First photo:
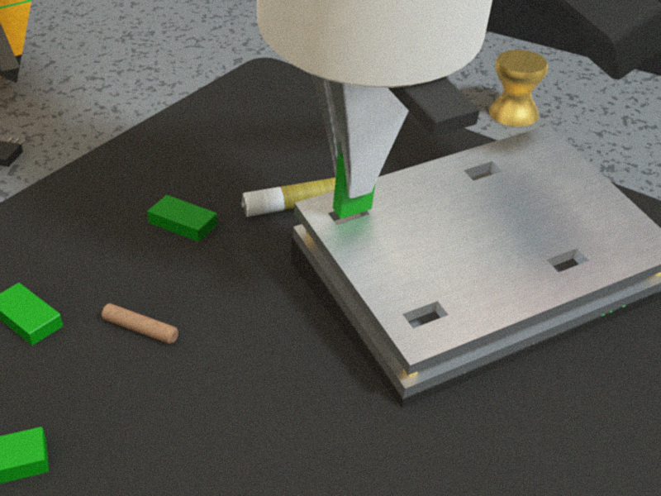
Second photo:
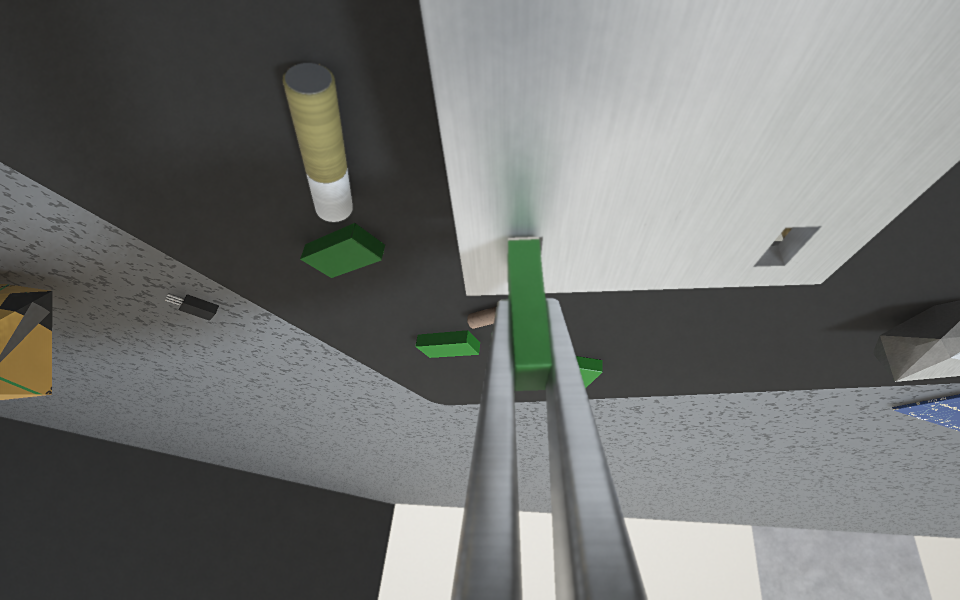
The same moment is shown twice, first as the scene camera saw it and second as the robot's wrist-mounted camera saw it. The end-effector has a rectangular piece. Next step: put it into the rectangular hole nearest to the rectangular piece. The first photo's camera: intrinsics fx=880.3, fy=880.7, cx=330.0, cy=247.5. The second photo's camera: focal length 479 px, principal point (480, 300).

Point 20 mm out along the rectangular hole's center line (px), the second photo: (529, 341)
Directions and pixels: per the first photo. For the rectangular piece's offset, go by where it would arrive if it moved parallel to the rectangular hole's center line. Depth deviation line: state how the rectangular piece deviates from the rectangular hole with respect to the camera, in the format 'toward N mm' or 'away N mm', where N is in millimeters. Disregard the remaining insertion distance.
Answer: away 1 mm
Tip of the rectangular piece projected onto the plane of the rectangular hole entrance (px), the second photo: (522, 252)
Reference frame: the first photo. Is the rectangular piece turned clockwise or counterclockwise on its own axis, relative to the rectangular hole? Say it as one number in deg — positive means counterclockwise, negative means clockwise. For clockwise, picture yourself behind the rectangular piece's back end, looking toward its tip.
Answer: -1
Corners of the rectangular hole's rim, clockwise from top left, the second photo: (508, 238), (543, 236), (539, 274), (508, 275)
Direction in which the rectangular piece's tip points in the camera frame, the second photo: [-0.02, -0.88, 0.48]
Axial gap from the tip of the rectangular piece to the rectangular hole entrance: 1 mm
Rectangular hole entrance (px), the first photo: (348, 213)
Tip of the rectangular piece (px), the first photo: (352, 209)
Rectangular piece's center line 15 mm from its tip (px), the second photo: (527, 320)
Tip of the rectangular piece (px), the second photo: (522, 257)
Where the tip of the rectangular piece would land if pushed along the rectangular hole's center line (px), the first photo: (351, 211)
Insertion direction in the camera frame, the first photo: [-0.06, 0.70, 0.71]
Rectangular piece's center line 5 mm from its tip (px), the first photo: (353, 199)
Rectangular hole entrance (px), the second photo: (524, 257)
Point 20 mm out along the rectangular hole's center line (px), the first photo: (353, 173)
